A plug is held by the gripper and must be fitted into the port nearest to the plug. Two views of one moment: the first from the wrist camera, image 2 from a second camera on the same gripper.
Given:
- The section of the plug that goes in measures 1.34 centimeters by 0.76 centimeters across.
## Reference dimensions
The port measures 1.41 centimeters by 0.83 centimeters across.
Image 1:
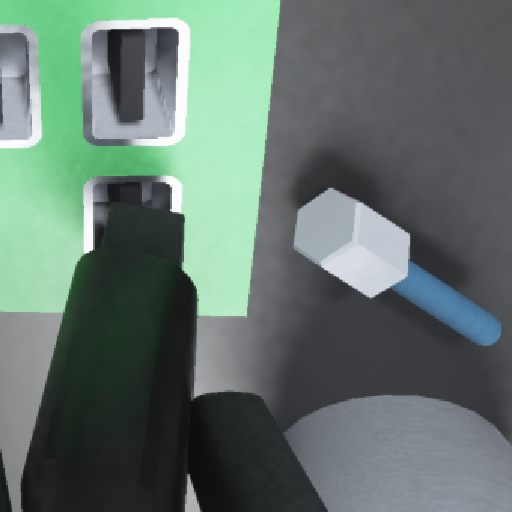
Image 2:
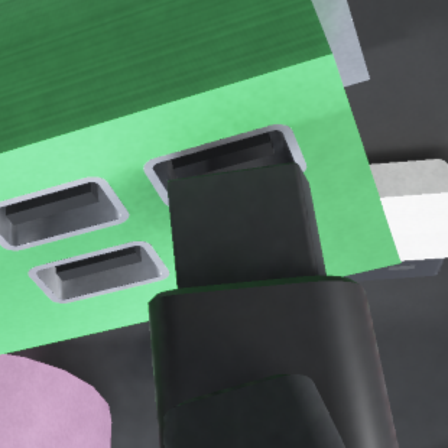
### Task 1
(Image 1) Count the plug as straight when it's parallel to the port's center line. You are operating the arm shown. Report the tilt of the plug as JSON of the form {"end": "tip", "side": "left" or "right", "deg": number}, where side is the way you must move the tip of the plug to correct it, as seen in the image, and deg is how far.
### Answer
{"end": "tip", "side": "left", "deg": 14}
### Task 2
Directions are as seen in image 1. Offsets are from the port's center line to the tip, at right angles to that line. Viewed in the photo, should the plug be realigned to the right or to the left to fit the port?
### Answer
Left
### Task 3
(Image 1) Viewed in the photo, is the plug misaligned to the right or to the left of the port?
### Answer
Right
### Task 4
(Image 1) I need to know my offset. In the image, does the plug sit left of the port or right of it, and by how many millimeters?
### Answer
Right of it, 1 mm
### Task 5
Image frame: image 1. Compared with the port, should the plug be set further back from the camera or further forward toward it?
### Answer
Further forward
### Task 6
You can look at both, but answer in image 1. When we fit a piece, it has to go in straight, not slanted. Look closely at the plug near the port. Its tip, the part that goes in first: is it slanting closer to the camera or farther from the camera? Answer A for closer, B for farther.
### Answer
B
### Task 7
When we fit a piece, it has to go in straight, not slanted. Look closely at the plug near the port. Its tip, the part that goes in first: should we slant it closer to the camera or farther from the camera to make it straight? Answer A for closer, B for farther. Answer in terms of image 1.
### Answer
A
